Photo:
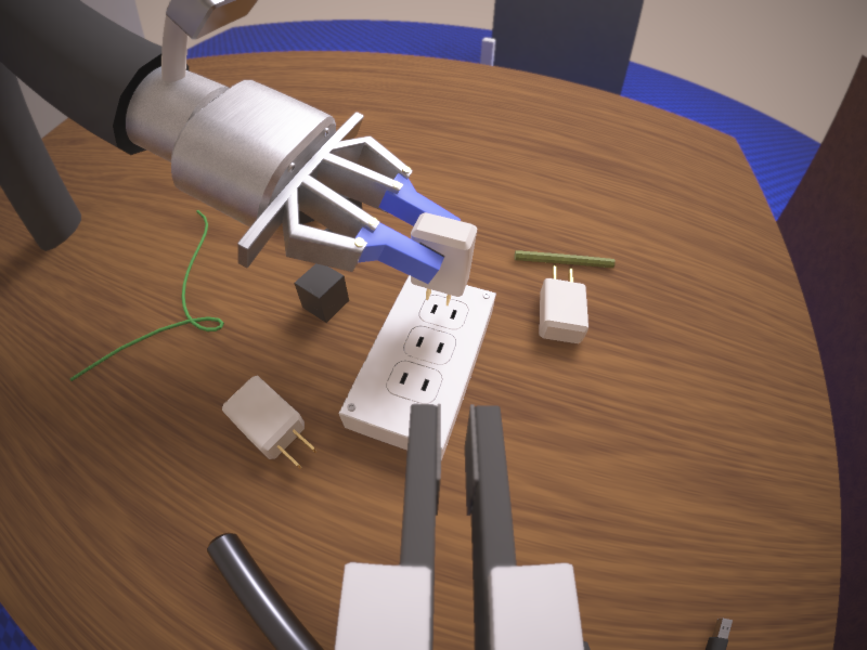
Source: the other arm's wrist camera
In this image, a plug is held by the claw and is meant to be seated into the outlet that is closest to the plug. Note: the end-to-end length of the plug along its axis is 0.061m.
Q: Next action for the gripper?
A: Swing the plug's upper end 2° away from the camera, pivoting on its tip. Shift the plug 3.8 mm right and 1.4 mm towards the camera. Then guide it straight in.

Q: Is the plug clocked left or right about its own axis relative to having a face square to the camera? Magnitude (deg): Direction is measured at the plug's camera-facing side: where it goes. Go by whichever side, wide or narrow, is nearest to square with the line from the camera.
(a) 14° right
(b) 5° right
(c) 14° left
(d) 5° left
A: c

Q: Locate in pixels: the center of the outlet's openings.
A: [443, 311]

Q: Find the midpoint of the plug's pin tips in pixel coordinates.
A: [438, 299]

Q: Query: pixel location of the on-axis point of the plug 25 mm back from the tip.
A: [440, 272]

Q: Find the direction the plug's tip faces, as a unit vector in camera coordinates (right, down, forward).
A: [-0.04, 0.55, 0.83]

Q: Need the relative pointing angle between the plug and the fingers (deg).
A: 69

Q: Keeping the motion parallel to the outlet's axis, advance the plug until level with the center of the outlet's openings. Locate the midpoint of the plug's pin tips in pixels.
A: [437, 309]
